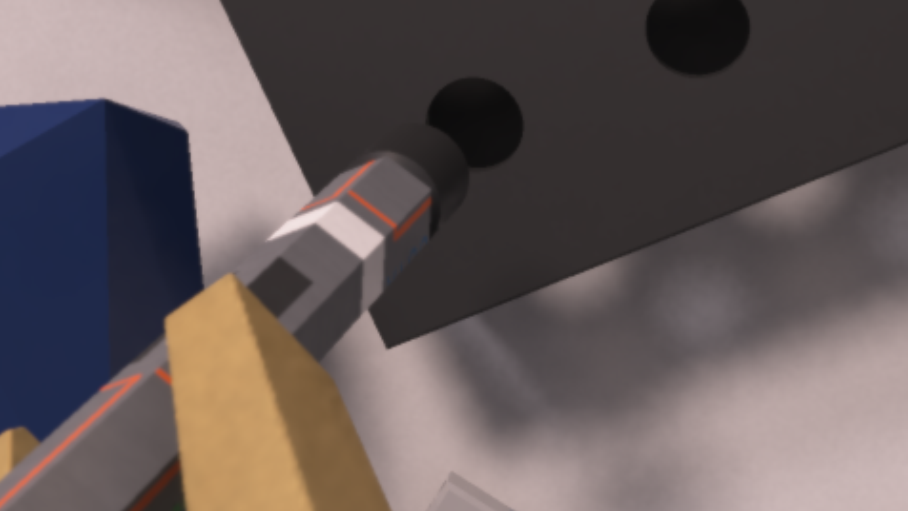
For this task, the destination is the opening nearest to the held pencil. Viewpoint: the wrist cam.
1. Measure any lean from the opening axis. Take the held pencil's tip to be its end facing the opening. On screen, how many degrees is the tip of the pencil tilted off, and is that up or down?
7°, up
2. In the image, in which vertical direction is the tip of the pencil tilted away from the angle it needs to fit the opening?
Up
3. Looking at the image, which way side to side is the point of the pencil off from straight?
Right
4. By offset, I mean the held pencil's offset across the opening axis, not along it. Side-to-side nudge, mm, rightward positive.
1.6 mm
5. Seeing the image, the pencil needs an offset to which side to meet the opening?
The right
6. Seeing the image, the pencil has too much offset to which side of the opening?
The left
